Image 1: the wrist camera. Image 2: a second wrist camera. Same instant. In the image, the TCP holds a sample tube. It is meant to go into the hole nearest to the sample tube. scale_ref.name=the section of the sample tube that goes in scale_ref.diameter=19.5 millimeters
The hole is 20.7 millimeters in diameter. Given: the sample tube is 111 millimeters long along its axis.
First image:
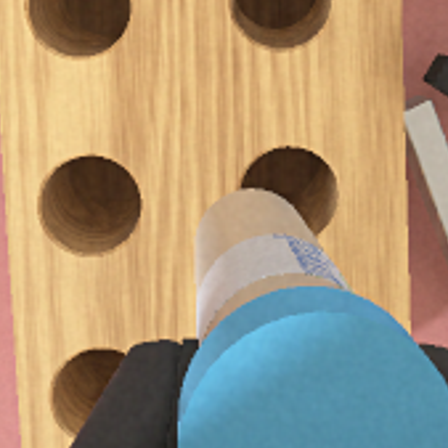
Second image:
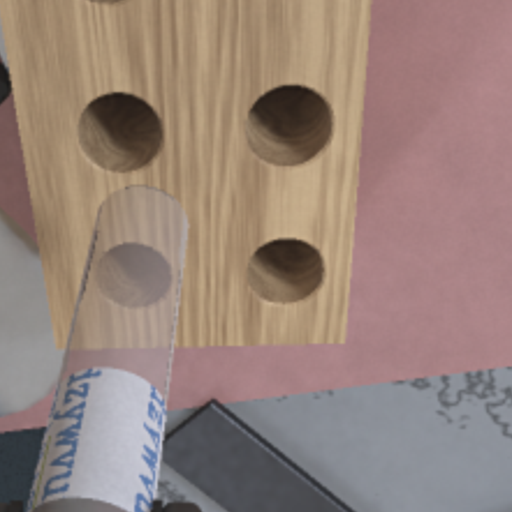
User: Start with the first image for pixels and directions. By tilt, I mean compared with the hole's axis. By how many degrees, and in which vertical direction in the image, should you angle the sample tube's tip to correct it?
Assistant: 6° up

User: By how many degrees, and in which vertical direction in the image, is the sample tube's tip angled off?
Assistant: 6° down

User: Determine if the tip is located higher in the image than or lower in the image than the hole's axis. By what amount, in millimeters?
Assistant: Higher, 1 mm

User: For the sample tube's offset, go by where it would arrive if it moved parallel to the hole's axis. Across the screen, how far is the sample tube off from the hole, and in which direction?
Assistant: 8 mm to the left

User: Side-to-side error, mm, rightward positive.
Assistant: -8 mm

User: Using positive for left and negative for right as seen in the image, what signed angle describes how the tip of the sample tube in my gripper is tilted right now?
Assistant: 3°

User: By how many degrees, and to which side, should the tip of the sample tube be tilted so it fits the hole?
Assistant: 3° to the right

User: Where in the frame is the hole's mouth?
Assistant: [289, 196]

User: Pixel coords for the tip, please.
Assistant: [250, 244]

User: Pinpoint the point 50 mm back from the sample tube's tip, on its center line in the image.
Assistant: [270, 303]

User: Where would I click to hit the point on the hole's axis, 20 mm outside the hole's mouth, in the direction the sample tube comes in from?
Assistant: [293, 219]

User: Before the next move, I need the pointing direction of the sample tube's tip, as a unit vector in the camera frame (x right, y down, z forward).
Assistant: [-0.10, 0.00, 1.00]

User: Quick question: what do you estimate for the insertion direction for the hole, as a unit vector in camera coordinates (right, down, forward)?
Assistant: [-0.05, -0.11, 0.99]

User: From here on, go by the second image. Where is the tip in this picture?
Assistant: [142, 222]

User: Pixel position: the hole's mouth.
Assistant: [119, 134]

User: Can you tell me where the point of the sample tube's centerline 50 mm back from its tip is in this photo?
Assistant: [112, 389]

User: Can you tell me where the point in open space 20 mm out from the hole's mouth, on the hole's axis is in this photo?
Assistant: [112, 172]

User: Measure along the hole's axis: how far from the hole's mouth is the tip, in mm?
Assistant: 41 mm

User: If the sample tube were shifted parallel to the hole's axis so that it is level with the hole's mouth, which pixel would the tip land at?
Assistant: [153, 138]

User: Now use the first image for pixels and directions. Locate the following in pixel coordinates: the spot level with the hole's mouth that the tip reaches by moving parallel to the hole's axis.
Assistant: [249, 191]
